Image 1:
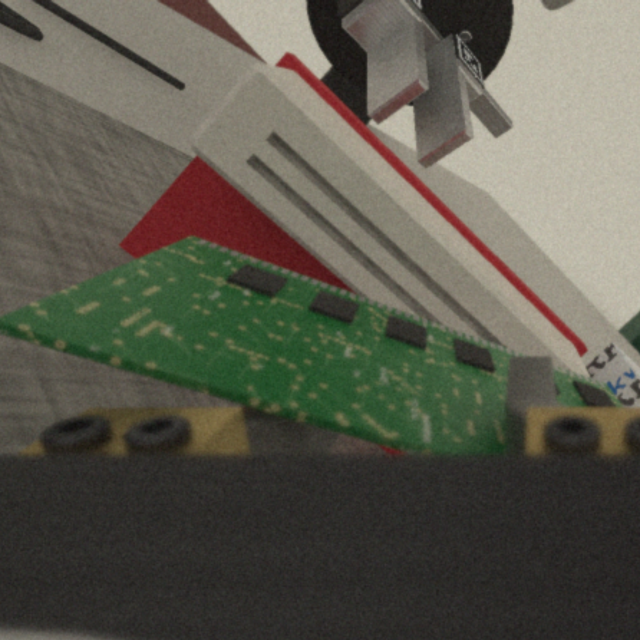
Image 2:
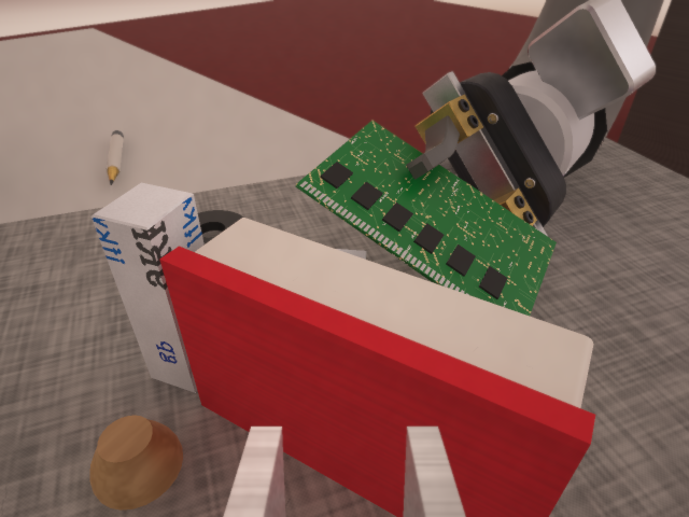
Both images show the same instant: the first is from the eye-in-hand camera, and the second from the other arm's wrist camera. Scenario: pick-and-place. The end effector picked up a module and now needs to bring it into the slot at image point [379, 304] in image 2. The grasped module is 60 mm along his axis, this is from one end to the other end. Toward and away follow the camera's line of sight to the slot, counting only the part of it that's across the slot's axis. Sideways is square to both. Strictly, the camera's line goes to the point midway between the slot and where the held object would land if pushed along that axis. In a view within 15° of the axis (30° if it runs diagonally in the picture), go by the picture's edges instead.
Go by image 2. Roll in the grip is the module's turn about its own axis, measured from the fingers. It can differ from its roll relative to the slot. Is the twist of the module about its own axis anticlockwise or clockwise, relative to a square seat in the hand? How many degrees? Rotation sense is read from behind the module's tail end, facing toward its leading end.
24° clockwise
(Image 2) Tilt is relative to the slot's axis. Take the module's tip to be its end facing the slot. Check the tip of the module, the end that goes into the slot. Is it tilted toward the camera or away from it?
Away from it
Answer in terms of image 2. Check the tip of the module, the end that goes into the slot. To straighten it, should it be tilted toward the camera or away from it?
Toward the camera
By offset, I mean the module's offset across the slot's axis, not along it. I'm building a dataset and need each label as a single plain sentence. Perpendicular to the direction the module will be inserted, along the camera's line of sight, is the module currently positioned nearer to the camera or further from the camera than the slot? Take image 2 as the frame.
It is positioned nearer to the camera.
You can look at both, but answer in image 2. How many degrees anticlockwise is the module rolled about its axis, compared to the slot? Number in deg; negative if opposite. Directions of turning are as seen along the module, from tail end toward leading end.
23
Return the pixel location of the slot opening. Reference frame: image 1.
x=408, y=300
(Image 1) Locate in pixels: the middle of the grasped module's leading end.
x=417, y=319
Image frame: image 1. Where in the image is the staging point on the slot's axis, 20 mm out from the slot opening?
x=402, y=326
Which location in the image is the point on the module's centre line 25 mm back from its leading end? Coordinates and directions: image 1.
x=417, y=357
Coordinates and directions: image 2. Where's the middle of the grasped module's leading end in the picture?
x=403, y=261
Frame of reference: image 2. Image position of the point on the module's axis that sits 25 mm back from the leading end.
x=430, y=223
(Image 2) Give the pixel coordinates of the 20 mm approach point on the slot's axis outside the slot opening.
x=405, y=271
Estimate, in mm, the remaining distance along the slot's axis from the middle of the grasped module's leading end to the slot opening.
20.7 mm
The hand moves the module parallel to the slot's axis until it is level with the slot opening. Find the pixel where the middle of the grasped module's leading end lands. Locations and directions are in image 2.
x=377, y=295
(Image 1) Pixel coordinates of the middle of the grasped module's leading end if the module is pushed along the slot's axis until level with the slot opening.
x=422, y=293
